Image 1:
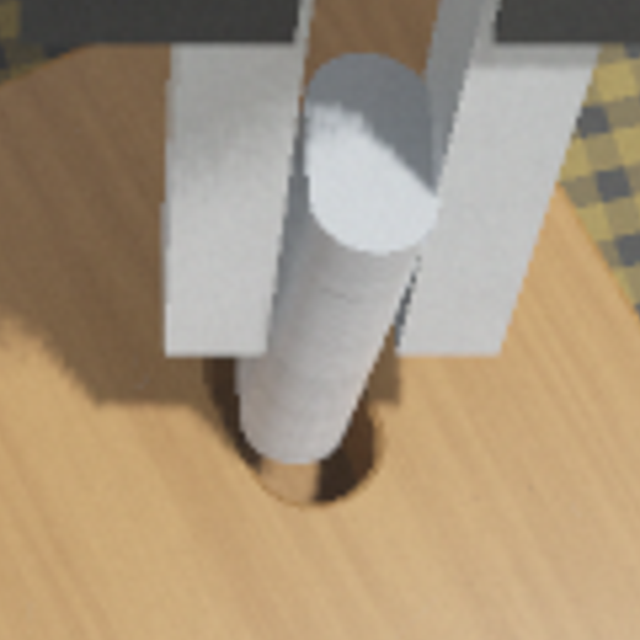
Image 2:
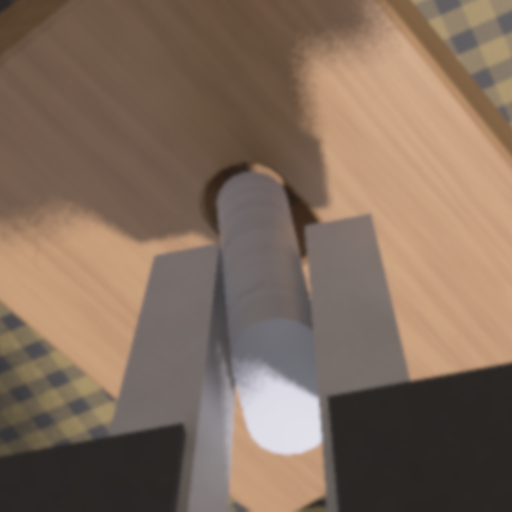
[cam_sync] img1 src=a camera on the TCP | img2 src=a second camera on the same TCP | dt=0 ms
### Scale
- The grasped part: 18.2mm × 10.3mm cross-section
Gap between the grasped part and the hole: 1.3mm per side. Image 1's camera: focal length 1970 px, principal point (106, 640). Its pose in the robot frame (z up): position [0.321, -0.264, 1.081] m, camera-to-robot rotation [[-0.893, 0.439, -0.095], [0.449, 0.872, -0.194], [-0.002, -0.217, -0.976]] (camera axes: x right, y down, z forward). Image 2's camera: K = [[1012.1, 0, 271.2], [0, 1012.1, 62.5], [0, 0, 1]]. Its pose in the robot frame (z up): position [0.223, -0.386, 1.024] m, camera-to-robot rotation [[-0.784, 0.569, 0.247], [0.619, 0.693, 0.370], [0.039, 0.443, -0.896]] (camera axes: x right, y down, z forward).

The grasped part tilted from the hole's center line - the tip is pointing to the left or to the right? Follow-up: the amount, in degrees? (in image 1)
2 degrees left
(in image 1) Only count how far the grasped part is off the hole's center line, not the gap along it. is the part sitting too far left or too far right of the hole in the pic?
too far left
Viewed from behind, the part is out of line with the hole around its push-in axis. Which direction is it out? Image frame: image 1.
Clockwise
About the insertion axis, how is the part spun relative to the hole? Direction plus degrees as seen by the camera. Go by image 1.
CW 27°
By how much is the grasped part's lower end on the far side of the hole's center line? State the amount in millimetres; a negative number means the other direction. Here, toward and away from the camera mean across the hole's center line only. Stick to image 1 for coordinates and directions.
1.1
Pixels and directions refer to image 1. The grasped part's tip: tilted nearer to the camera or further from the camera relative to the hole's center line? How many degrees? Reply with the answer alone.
8 degrees nearer
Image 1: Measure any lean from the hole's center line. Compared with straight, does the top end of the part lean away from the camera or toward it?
away
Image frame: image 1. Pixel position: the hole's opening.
(293, 404)
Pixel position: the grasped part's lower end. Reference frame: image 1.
(290, 378)
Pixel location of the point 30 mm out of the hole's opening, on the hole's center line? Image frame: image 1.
(326, 284)
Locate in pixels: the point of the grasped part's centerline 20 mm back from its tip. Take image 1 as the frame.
(328, 272)
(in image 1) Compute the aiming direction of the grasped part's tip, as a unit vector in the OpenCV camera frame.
[-0.08, 0.34, 0.94]
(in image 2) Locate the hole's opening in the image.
(262, 218)
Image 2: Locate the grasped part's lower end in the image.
(257, 227)
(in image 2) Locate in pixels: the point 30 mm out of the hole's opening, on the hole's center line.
(270, 357)
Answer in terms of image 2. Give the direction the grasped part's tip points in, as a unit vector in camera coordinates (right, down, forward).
[-0.09, -0.31, 0.95]
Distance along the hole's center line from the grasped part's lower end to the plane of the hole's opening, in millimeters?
3.8 mm
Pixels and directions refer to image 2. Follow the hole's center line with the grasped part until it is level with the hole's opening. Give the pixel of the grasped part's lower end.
(257, 212)
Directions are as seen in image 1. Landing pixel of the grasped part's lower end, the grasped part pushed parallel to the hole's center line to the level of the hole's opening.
(287, 391)
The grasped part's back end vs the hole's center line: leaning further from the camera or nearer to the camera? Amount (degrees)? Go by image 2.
8 degrees nearer
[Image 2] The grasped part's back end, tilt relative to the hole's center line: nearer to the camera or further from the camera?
nearer
